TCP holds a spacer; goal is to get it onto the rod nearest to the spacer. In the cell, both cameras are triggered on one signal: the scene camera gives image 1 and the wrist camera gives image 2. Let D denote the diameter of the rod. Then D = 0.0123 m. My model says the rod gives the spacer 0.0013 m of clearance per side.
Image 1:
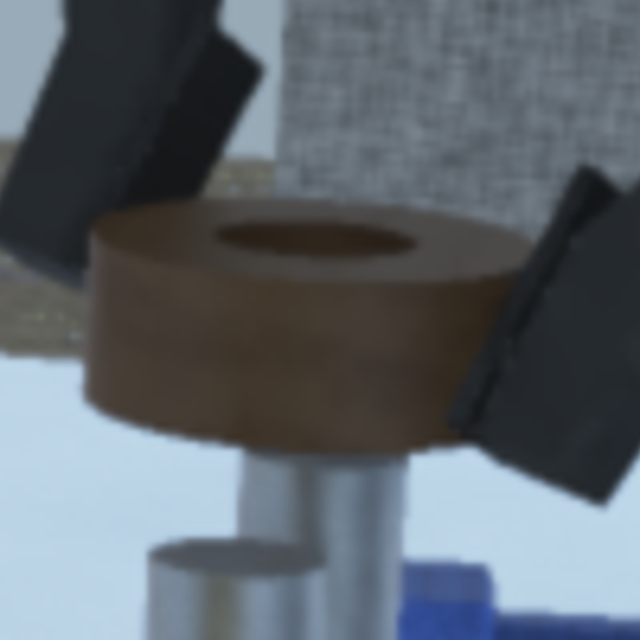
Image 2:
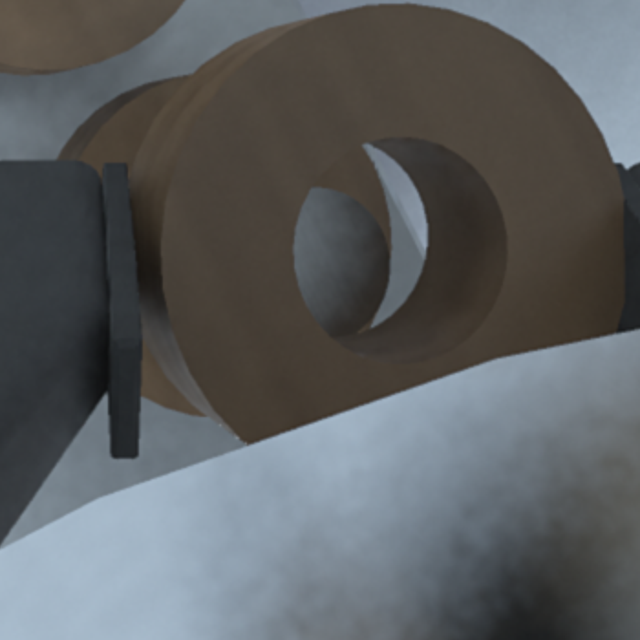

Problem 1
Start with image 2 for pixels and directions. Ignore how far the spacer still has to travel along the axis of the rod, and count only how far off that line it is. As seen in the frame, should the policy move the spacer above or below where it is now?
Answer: Below
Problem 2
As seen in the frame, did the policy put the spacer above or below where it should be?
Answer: Above
